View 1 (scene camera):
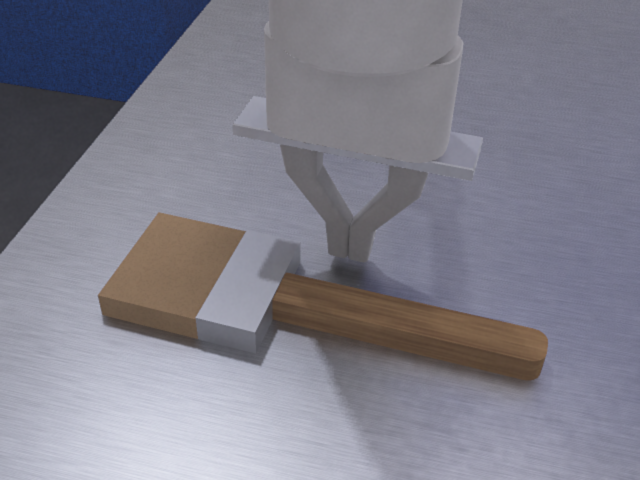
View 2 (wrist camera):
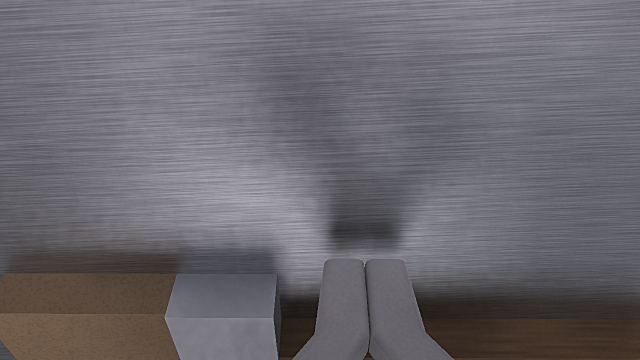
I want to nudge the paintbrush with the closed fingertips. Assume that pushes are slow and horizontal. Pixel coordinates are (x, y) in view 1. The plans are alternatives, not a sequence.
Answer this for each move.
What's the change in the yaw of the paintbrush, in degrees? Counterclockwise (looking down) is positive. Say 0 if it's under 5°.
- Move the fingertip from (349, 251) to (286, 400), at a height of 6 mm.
-45
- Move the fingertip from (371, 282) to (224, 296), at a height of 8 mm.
0
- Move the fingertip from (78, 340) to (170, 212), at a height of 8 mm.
-34
